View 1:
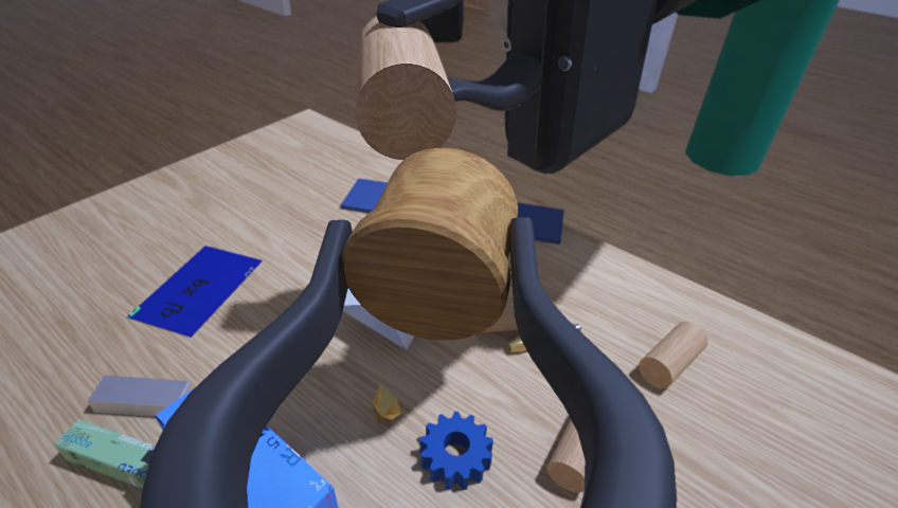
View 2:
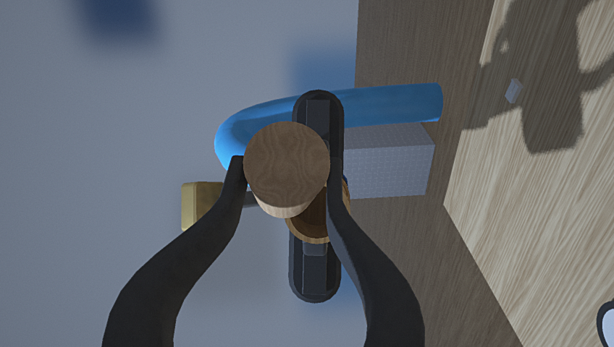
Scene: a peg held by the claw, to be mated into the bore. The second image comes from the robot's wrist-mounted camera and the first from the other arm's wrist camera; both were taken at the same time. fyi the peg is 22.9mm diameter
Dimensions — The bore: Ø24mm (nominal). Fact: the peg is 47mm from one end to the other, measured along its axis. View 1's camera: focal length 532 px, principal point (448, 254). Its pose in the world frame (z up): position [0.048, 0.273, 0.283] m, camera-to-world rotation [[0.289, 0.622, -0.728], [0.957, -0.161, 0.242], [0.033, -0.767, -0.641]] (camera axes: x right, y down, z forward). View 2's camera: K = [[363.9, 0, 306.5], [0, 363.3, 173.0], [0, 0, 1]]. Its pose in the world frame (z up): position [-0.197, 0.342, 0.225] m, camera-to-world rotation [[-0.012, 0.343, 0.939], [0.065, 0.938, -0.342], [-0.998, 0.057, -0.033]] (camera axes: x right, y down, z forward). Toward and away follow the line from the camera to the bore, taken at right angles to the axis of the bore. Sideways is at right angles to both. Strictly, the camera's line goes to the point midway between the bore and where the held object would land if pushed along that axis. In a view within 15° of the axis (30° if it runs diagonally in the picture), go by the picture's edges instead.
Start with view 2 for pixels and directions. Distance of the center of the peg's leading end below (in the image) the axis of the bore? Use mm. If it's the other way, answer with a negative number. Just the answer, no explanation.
-14
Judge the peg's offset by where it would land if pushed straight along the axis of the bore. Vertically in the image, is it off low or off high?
High
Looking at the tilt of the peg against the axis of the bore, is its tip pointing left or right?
left
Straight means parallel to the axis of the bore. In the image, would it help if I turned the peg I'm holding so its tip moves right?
Yes
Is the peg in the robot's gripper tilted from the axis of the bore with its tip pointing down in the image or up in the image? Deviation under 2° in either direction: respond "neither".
down
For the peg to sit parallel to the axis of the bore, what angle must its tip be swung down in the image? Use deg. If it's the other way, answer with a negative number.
-21
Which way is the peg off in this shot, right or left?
It's off to the left.
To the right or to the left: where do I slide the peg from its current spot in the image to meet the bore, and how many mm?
To the right, 13 mm
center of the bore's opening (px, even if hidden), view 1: (451, 204)
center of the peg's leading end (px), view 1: (406, 114)
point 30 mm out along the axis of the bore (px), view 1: (478, 133)
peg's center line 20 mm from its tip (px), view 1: (401, 84)
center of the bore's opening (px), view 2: (316, 212)
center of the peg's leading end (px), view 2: (284, 188)
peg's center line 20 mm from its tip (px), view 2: (285, 180)
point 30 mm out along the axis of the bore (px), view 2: (315, 236)
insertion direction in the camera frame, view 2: [0.04, -0.17, 0.98]
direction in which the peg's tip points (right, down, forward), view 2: [-0.08, 0.19, 0.98]
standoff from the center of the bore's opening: 15 mm
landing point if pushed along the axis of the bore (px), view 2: (287, 181)
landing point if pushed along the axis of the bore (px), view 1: (386, 149)
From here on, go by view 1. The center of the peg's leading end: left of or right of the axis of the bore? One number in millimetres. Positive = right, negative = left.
-17
